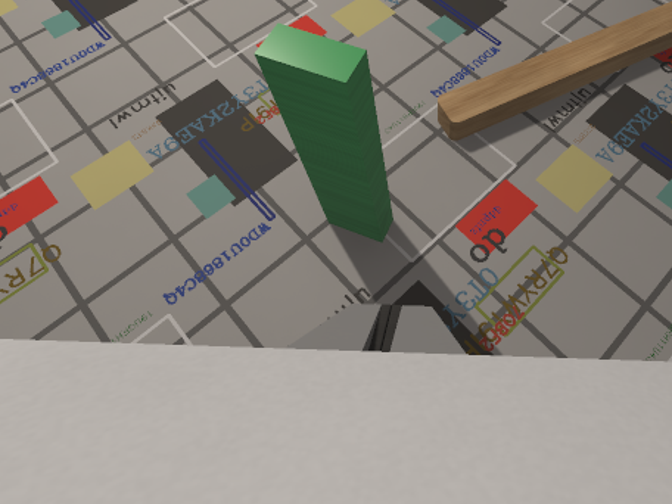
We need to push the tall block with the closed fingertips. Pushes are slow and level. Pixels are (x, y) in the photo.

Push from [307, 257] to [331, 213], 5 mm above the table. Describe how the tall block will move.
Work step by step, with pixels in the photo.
In the photo, it goes mostly up.
The center of mass is at [342, 159]. Projected to the push's height, it's at [359, 217].
The push's line passes left of the center of mass.
Pushing up, left of the center of mass, turns it clockwise.
Answer: It slides, and turns clockwise by about 25° (seen from above).
